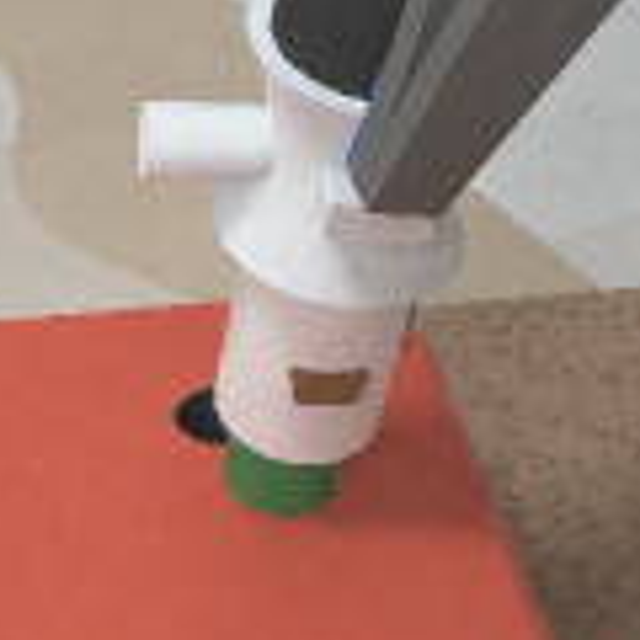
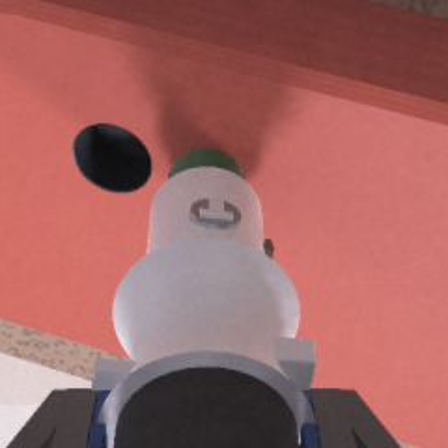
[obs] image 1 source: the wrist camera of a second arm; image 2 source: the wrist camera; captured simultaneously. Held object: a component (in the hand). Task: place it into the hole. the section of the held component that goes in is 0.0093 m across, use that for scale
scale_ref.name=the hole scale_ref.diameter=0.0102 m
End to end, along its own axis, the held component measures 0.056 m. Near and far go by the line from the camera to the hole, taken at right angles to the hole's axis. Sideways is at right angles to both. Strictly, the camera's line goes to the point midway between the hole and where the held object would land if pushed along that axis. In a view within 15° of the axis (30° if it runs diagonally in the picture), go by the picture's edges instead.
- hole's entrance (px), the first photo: (237,413)
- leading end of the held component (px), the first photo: (279,476)
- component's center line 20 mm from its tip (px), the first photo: (325,285)
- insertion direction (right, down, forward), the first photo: [0.07, 0.85, 0.52]
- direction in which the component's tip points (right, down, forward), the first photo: [-0.09, 0.70, 0.70]
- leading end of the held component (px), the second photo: (206,180)
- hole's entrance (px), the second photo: (111,159)
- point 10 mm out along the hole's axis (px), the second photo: (82,207)
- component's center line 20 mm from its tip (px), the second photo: (206,279)
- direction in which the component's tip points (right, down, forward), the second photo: [0.00, -0.44, 0.90]
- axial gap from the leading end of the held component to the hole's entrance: 1.4 mm
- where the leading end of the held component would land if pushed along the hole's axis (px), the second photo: (209,173)
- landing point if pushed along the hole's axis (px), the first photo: (280,491)
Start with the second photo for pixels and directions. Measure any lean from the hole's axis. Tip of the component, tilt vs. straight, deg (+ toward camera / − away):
-12°
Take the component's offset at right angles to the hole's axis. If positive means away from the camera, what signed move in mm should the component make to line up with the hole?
+5.2 mm
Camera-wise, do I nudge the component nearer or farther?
farther
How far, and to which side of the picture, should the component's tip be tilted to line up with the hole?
11° to the right
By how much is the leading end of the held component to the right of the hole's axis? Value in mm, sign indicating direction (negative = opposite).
11.4
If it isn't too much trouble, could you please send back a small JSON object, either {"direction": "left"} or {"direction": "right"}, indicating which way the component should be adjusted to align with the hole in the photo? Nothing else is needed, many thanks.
{"direction": "left"}
